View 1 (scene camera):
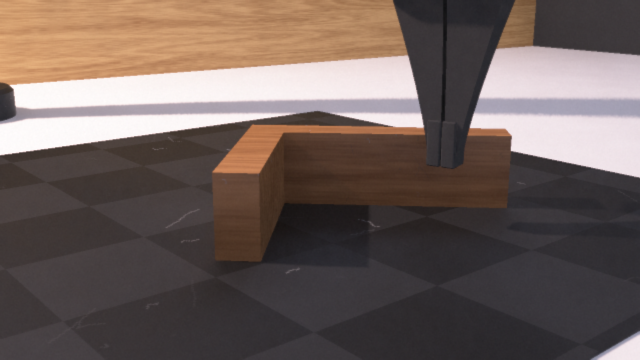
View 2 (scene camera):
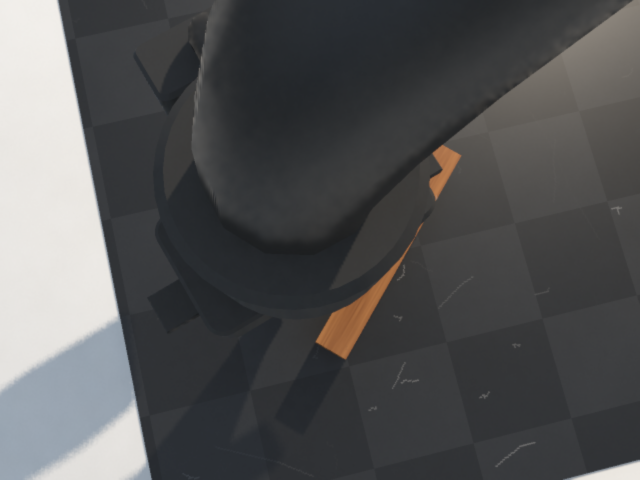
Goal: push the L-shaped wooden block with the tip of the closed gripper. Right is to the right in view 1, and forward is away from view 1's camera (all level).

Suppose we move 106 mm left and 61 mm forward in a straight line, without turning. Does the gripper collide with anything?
Yes.
